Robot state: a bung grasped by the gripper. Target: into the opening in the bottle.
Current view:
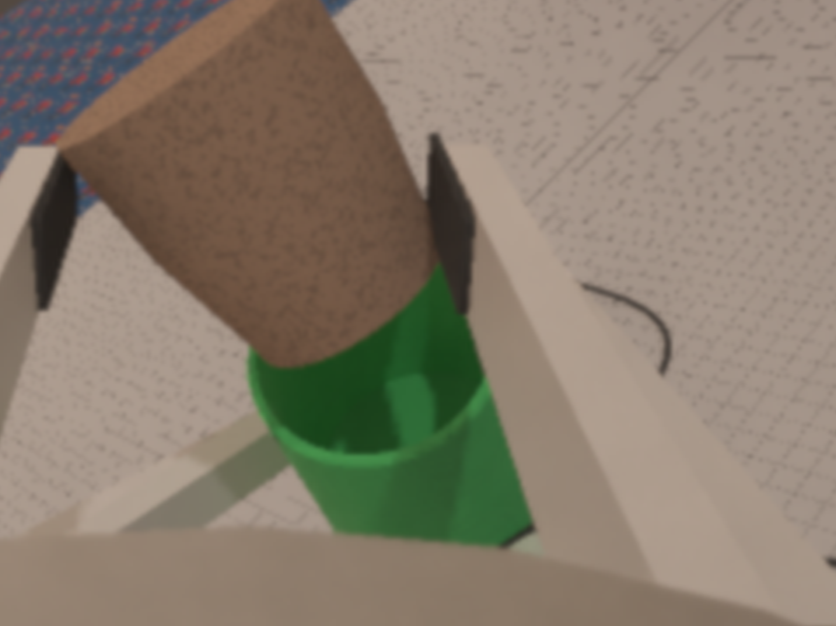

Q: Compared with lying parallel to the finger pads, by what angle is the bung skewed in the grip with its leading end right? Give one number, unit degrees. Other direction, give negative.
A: +35
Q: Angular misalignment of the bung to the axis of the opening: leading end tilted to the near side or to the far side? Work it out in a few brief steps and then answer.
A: If it were straight, the bung would be seen about 37° from end-on
It's seen about 69° from end-on
Its tail end leans 69 - 37 = 32° to the far side, so its leading end points to the near side
Answer: Near side
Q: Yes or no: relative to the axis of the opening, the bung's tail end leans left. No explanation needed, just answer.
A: Yes
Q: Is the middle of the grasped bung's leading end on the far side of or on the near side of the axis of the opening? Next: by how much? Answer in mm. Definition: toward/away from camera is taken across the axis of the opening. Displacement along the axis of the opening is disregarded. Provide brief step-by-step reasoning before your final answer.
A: Leading end at [349, 295], opening at [370, 344]
Gap along the axis ≈ 20.0 mm
Pushed straight in, it lands at [391, 384]
Its miss has a component of 45.1 px to the near side
Scale that way ≈ 6.74 px/mm
Offset = 45.1 / 6.74 = 6.7 mm
Answer: Near side, 6.7 mm
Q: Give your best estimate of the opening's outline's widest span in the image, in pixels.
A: 241 px
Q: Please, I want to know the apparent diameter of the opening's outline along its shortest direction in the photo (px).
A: 201 px
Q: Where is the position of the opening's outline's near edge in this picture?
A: [416, 443]
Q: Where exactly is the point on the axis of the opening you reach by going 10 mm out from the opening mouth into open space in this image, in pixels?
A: [350, 301]
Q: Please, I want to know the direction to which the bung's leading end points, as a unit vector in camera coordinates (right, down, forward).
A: [0.59, 0.79, 0.18]
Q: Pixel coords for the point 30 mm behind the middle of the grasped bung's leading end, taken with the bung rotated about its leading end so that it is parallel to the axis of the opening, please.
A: [268, 120]
